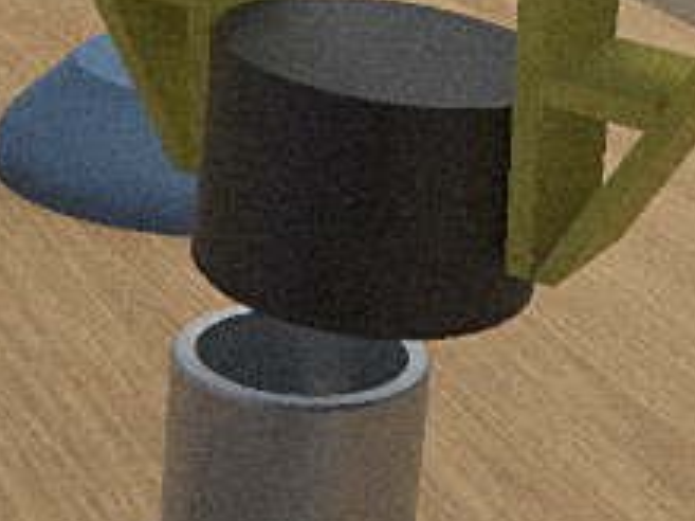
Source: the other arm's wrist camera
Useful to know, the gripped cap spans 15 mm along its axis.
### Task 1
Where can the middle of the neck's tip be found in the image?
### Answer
(303, 350)
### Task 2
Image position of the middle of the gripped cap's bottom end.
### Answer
(363, 268)
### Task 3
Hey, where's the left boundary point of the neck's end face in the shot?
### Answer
(171, 341)
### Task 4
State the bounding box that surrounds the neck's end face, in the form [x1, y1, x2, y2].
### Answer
[170, 300, 432, 407]
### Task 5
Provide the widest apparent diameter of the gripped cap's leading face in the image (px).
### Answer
344 px
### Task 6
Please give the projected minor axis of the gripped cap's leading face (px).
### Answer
134 px
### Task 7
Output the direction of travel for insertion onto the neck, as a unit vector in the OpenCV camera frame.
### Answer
[-0.12, 0.94, 0.30]
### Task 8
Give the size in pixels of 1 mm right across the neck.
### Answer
14.9
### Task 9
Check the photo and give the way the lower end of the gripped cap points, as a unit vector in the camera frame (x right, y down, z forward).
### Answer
[-0.17, 0.93, 0.32]
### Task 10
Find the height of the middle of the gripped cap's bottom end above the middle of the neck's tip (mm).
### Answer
7.8 mm
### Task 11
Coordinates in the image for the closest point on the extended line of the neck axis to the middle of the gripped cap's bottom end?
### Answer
(311, 242)
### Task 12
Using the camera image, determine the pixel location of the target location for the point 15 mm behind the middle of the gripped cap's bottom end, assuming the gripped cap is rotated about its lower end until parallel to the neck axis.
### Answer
(384, 45)
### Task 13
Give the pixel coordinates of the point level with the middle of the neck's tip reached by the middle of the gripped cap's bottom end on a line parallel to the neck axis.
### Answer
(353, 377)
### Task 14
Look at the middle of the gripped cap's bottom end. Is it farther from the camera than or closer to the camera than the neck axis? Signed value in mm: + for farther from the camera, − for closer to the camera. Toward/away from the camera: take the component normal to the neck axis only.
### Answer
-3.8
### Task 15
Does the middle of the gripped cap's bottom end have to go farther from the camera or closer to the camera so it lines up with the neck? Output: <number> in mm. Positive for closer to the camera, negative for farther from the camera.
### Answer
-3.8
